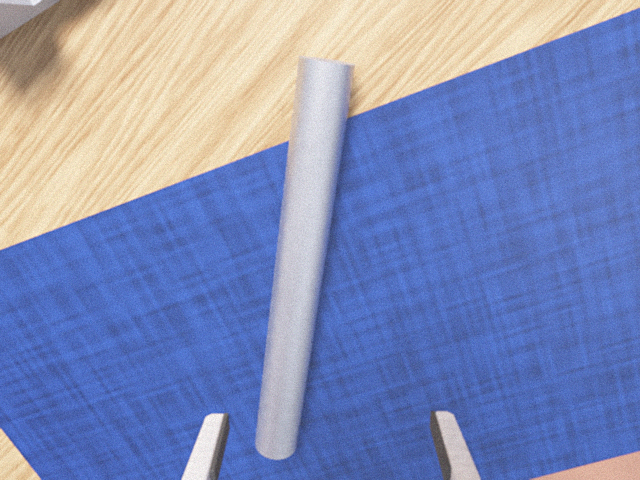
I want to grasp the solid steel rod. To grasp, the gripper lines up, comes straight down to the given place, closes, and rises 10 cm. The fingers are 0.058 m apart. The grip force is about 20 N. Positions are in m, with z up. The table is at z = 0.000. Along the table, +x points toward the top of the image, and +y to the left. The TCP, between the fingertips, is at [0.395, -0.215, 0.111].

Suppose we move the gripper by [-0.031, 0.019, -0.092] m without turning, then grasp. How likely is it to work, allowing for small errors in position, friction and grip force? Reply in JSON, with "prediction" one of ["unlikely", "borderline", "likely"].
{"prediction": "unlikely"}
